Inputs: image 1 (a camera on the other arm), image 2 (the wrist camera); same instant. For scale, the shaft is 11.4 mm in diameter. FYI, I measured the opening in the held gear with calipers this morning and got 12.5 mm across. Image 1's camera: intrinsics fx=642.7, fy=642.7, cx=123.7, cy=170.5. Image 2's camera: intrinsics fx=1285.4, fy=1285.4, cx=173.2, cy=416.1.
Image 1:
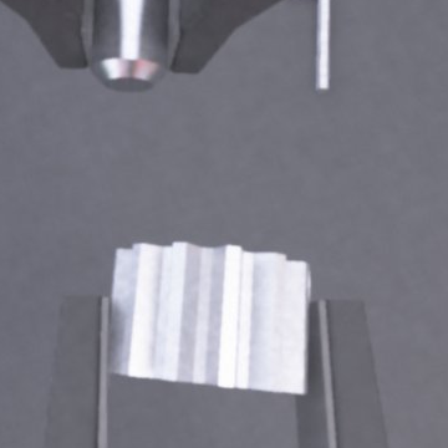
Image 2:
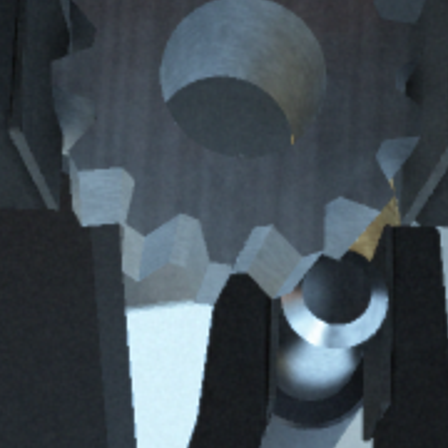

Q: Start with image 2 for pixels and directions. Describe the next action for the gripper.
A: Swing the held gear's back end 5° left and 6° to the far side, pivoting on its leading end. Shift the held gear 14.0 mm right and 2.1 mm to the near side. Then slide it straight on.
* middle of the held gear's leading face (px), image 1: x=210, y=262
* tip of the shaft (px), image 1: x=128, y=84
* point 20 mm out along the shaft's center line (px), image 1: x=122, y=219
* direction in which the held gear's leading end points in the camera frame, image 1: [0.10, -0.95, 0.29]
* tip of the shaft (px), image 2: x=336, y=291
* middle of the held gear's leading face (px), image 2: x=222, y=145
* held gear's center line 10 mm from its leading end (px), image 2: x=234, y=107
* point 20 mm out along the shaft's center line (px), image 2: x=364, y=224
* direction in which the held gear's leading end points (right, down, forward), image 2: [-0.06, 0.09, 0.99]
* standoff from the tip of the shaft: 25.3 mm
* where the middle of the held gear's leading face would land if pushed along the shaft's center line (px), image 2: x=213, y=243
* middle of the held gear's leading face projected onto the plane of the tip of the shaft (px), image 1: x=213, y=97
